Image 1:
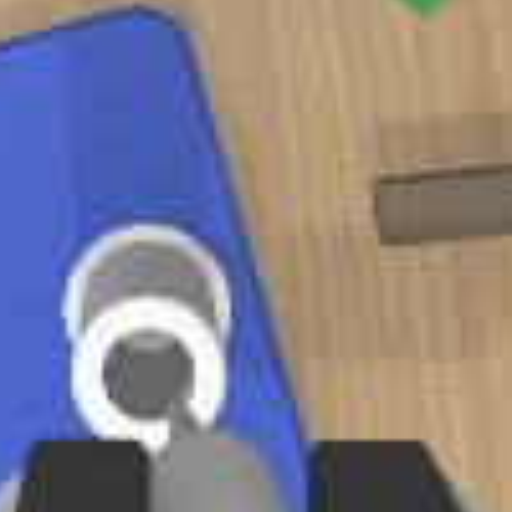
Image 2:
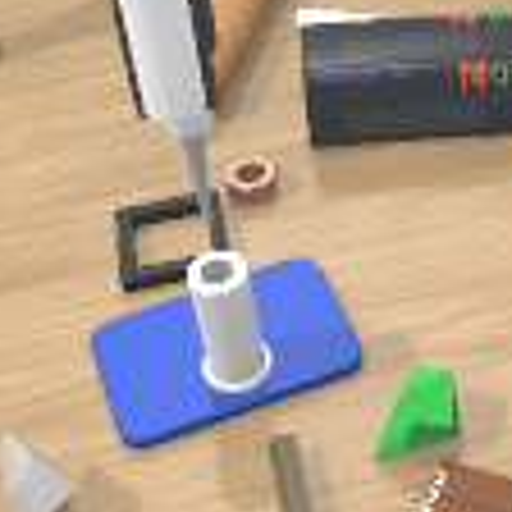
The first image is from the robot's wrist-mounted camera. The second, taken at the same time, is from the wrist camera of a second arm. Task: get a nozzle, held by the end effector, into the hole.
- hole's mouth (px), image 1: (148, 375)
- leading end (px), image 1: (176, 401)
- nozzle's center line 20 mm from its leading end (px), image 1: (190, 447)
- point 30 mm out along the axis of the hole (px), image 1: (150, 444)
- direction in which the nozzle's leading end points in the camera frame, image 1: [-0.01, 0.09, 1.00]
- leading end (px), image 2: (211, 234)
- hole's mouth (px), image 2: (216, 271)
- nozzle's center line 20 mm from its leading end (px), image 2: (200, 178)
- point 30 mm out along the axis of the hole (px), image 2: (199, 187)
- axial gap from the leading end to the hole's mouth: 16.1 mm
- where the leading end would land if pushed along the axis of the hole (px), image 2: (220, 277)
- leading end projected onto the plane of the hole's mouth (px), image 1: (173, 367)
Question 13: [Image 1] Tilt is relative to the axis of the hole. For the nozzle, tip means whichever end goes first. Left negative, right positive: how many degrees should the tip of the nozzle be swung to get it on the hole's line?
3°
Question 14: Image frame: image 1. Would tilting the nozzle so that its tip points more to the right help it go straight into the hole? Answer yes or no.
yes
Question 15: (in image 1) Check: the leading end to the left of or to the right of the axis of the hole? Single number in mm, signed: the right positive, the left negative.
2.7
